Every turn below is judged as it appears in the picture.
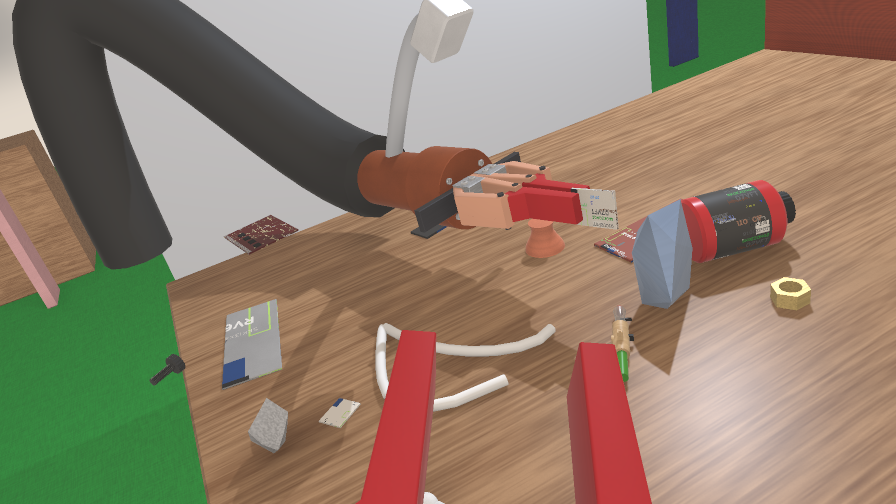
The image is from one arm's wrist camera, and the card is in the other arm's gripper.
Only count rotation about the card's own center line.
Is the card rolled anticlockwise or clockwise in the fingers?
clockwise
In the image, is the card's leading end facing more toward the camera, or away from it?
toward
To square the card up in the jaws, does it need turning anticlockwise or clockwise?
anticlockwise
